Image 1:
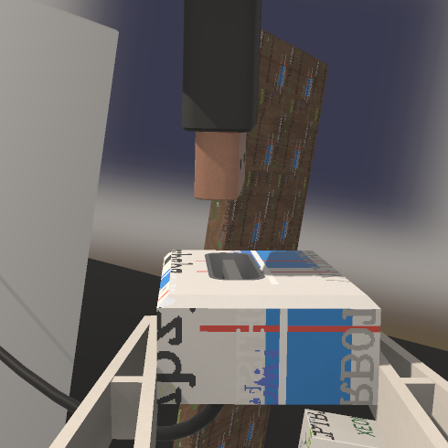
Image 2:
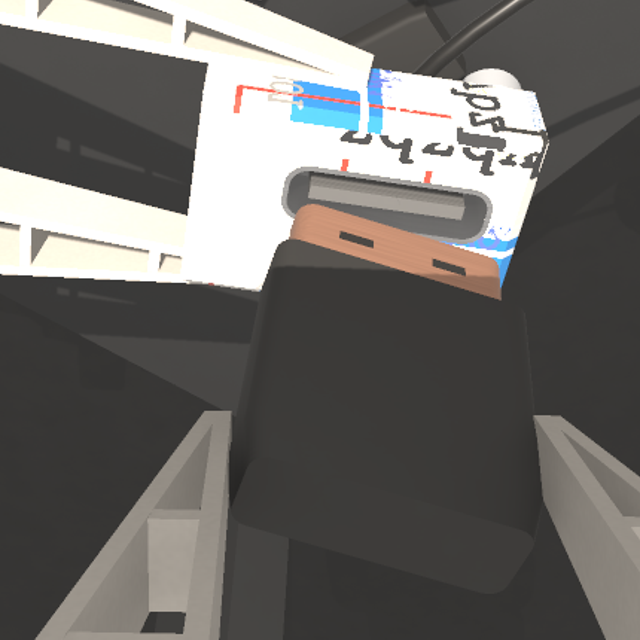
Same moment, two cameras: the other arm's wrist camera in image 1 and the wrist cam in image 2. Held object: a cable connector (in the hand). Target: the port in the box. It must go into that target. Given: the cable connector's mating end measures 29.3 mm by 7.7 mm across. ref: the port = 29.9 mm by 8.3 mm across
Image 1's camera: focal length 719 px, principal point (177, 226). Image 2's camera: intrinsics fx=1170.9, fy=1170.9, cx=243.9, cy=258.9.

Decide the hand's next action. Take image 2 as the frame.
Tilt the cable connector's tail end 4° right, pivoting on its tip. Turn it 8° counterclockwise, as seen from its tail end. Shift the cable connector 0.6 mm left and 2.1 mm away from the camera. Then guide it straight in.

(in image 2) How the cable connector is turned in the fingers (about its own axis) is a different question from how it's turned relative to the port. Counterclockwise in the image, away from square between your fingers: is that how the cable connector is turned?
No

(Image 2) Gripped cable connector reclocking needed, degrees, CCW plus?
+15°
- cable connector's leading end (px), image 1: (221, 189)
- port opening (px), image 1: (232, 265)
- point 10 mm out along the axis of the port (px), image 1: (232, 213)
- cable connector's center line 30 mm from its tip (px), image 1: (226, 27)
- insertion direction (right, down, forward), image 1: [0.00, 0.99, 0.12]
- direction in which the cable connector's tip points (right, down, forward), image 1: [-0.02, 0.98, 0.19]
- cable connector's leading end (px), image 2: (394, 250)
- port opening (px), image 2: (386, 205)
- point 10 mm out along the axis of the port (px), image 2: (389, 244)
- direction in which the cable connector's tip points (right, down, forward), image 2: [0.13, -0.59, 0.80]
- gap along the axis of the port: 14.7 mm
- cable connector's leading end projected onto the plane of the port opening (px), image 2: (389, 193)
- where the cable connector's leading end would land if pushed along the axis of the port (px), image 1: (220, 264)
